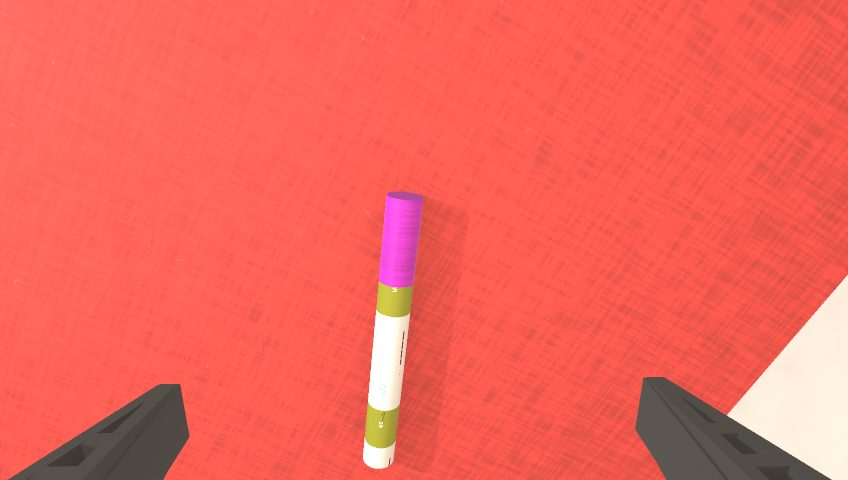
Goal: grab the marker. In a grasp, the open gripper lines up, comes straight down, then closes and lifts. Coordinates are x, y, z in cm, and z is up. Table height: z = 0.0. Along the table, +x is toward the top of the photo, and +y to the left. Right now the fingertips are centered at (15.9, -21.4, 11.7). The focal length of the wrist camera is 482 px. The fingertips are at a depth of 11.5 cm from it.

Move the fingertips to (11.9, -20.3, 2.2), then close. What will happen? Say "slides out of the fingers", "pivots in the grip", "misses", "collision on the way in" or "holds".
misses

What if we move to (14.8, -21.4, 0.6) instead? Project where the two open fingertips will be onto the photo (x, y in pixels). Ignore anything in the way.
(296, 277) and (529, 275)

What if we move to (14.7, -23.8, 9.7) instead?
(309, 401) and (685, 396)

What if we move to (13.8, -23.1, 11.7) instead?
(265, 479) and (693, 471)

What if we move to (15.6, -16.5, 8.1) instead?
(74, 346) and (428, 342)

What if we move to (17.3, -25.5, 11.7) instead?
(356, 355) and (819, 349)

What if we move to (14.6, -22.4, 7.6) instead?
(276, 363) and (607, 359)

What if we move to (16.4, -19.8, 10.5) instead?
(140, 365) and (560, 359)

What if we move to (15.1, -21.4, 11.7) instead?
(190, 440) and (634, 432)
